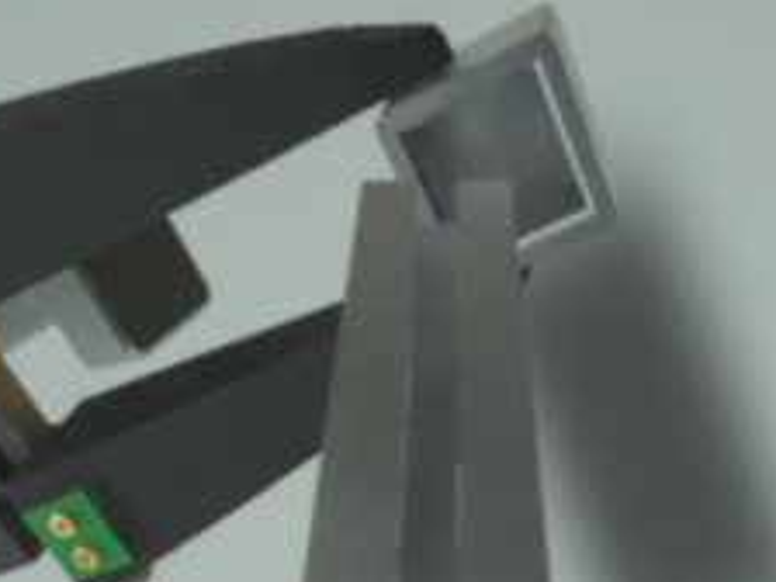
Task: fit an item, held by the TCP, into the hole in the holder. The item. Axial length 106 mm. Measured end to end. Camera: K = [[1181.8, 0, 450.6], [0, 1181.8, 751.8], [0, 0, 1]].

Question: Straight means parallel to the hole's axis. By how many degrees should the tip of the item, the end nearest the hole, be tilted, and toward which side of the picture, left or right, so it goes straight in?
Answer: 5.4° to the right
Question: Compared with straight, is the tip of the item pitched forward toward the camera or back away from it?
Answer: The tip is pitched forward toward the camera.
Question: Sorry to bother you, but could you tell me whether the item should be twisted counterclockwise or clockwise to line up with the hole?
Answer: Counterclockwise
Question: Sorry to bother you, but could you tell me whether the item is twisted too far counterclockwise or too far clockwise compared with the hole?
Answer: Clockwise
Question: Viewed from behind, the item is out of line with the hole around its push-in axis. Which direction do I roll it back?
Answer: Counterclockwise
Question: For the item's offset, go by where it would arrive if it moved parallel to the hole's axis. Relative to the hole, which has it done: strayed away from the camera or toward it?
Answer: away
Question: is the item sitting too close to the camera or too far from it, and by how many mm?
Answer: too far from the camera, 6.7 mm
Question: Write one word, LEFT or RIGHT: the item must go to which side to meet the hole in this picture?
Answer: RIGHT
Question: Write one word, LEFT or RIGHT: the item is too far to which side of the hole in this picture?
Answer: LEFT
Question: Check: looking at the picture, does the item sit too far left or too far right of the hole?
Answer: Too far left
